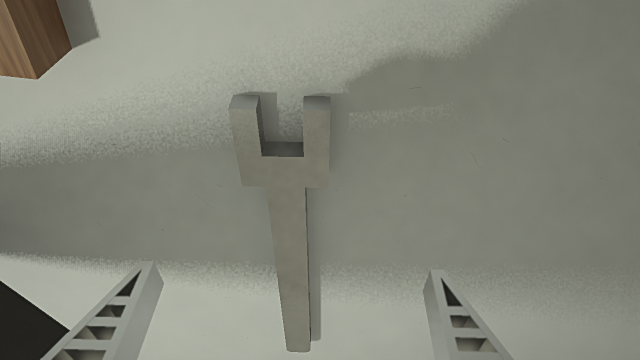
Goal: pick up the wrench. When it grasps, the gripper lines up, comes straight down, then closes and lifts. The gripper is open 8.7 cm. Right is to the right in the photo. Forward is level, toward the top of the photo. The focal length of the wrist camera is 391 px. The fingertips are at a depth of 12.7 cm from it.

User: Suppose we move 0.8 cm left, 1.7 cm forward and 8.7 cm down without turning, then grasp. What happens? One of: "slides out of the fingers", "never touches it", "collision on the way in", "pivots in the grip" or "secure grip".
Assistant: pivots in the grip

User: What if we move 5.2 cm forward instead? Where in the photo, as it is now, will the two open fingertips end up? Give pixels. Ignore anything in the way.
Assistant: (97, 146) and (467, 155)

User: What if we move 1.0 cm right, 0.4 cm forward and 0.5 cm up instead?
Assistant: (181, 279) and (464, 288)
